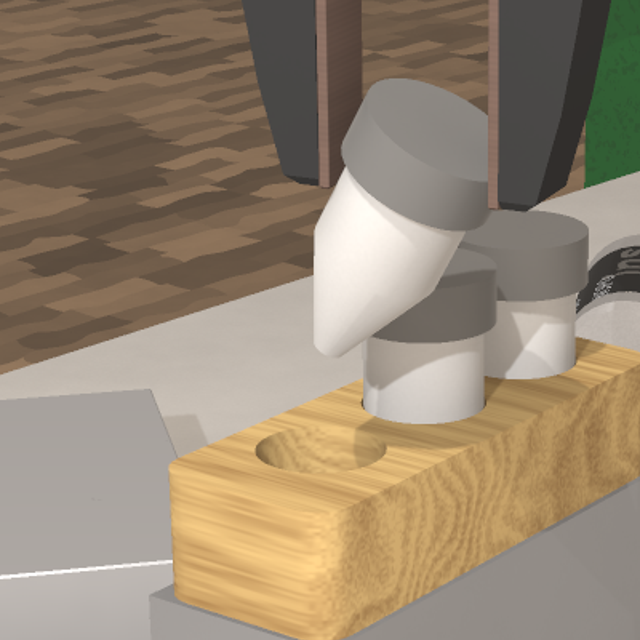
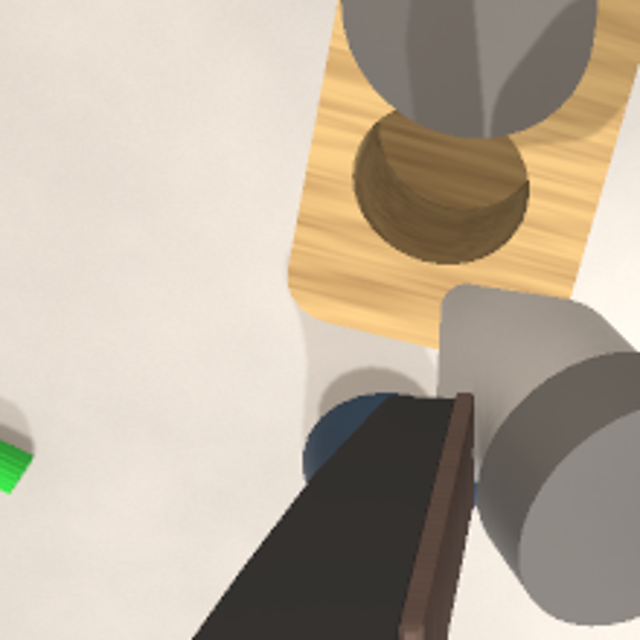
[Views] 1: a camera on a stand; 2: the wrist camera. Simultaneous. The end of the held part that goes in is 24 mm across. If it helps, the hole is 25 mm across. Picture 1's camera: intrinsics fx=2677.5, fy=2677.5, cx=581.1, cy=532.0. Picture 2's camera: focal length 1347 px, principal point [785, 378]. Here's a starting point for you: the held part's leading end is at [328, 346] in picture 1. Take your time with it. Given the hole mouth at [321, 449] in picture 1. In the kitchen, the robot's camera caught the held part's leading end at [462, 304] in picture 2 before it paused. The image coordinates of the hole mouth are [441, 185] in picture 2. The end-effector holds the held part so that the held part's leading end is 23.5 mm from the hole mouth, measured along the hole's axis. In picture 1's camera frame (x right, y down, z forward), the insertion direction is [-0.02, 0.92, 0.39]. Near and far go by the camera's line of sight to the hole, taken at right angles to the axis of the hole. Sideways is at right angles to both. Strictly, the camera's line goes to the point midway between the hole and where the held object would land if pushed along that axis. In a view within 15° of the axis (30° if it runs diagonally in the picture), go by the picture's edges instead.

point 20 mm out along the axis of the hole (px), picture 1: [319, 349]
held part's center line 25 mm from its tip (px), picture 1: [383, 241]
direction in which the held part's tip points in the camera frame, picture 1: [-0.45, 0.71, 0.54]
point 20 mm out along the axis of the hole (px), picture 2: [421, 240]
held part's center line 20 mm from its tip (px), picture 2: [525, 379]
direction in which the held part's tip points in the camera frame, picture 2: [-0.55, -0.49, 0.67]
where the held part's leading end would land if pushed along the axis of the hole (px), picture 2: [481, 234]
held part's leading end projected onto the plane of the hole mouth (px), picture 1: [330, 466]
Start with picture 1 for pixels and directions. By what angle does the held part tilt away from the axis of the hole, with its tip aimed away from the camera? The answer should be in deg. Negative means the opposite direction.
17
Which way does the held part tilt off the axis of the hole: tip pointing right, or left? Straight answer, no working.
left
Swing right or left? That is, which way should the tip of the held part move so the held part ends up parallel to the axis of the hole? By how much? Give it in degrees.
24° right
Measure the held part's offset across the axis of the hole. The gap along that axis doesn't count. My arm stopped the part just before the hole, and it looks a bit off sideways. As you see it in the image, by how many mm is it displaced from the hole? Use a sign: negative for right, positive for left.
-2 mm
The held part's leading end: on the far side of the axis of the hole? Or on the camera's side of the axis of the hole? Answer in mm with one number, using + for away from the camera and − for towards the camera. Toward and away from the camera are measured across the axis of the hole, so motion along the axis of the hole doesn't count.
-9
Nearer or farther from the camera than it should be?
nearer
